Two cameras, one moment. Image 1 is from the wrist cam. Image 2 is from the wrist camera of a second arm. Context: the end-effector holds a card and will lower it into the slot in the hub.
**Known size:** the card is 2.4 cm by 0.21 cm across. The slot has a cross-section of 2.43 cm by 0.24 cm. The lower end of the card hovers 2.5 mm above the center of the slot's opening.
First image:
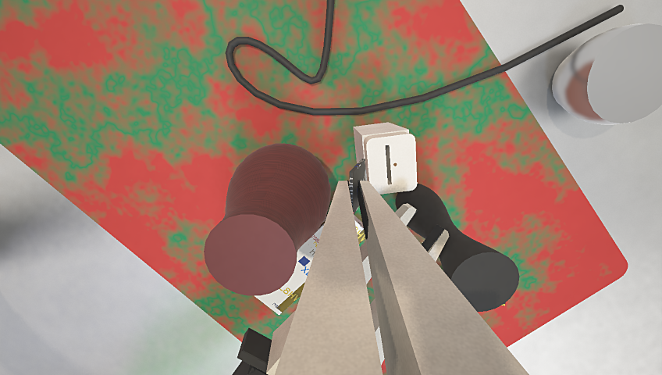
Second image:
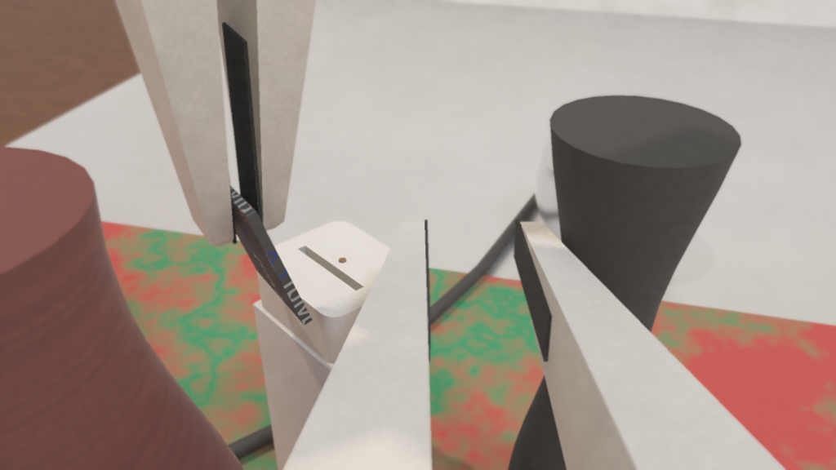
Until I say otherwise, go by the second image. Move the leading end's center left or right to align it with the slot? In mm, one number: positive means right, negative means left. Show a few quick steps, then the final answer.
Leading end at [283, 294], slot at [329, 267]
Gap along the axis ≈ 2.5 mm
Pushed straight in, it lands at [284, 303]
Its miss has a component of 47.8 px left
Scale that way ≈ 4.28 px/mm
Offset = 47.8 / 4.28 = 11.2 mm
=> 11.2
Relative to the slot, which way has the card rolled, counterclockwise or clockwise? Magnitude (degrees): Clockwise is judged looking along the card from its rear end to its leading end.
clockwise, 7°
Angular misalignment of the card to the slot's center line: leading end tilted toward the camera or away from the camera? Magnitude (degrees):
away, 9°
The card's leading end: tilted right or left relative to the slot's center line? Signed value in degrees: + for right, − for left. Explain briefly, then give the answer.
Leading end at [283, 294]
20 mm back along its center line: [249, 231]
If it were straight, that would be at [274, 218]
The difference has a component of 25.9 px left
At about 4.92 px/mm, that's 25.9 / 4.92 = 5.3 mm
Its rear end leans asin(5.3 / 20) = 15° that way, so its leading end points right
=> 15
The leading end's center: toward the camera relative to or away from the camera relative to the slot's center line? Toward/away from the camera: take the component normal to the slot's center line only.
toward
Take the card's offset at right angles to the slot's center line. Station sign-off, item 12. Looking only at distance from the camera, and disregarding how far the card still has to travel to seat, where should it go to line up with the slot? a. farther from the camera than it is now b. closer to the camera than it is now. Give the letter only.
a
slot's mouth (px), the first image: [388, 165]
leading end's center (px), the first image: [362, 178]
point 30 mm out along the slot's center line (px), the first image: [400, 178]
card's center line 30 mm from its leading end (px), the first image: [351, 194]
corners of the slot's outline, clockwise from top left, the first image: [385, 145], [389, 145], [391, 184], [387, 184]
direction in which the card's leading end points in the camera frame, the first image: [0.29, -0.30, 0.91]
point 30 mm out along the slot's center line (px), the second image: [321, 155]
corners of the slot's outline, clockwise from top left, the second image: [297, 248], [305, 245], [364, 286], [355, 290]
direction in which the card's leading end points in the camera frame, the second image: [0.22, 0.71, 0.67]
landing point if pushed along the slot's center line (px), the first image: [362, 177]
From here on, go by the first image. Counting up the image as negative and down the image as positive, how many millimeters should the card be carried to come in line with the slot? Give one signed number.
-7.3 mm
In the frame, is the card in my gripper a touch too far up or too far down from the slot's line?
down
